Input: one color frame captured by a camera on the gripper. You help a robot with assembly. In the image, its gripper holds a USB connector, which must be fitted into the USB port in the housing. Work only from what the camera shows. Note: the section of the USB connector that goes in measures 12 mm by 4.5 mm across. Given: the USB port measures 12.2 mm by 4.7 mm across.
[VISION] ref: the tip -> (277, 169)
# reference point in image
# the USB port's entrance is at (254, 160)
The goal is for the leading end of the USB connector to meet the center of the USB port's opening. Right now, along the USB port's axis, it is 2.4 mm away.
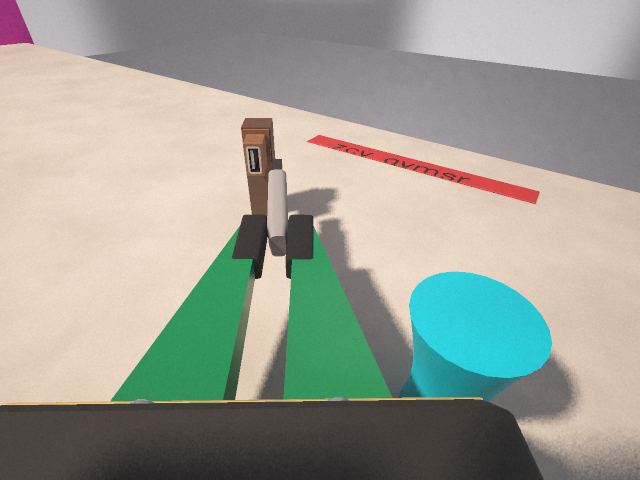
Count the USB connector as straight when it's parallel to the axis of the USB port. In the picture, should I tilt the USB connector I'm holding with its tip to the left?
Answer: No
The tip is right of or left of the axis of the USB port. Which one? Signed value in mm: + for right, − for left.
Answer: 12
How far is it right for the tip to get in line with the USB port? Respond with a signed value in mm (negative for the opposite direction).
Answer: -12
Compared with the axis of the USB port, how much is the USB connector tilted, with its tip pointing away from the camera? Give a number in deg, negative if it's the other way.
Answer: -5
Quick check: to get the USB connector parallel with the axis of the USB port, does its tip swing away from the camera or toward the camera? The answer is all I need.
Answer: away
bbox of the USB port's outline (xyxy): [247, 148, 260, 171]
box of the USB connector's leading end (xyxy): [272, 158, 283, 180]
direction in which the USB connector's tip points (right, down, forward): [-0.09, -0.68, 0.72]
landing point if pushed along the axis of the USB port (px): (278, 167)
